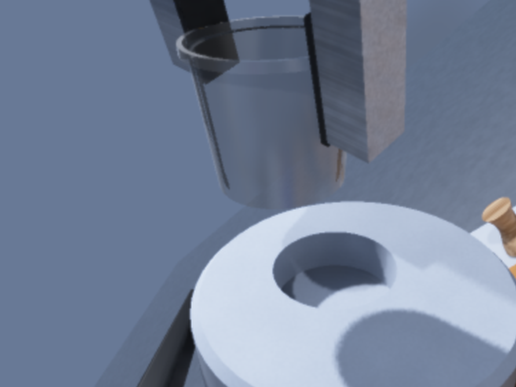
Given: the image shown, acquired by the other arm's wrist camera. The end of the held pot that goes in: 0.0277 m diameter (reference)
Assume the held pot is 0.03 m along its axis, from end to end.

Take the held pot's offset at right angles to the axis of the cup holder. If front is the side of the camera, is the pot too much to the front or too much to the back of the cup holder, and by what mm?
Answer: Too much to the front, 4.8 mm.
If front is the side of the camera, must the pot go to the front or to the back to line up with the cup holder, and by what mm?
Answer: To the back, 4.8 mm.
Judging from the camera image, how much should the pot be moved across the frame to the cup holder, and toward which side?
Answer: 11.8 mm toward the right
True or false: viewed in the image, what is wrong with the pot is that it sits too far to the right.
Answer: False
